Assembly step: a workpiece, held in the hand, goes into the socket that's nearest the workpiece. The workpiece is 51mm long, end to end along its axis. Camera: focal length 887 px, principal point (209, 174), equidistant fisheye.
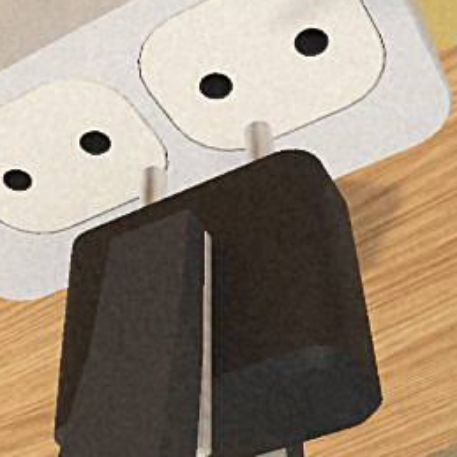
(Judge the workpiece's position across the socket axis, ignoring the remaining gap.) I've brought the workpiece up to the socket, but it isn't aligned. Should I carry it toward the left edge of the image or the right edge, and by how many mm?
The right edge, 10.5 mm
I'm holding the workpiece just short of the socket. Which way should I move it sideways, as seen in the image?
Right.
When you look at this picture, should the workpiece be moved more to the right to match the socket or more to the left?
right
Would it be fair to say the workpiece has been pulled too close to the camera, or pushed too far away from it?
pushed
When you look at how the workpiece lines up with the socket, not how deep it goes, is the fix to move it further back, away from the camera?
No
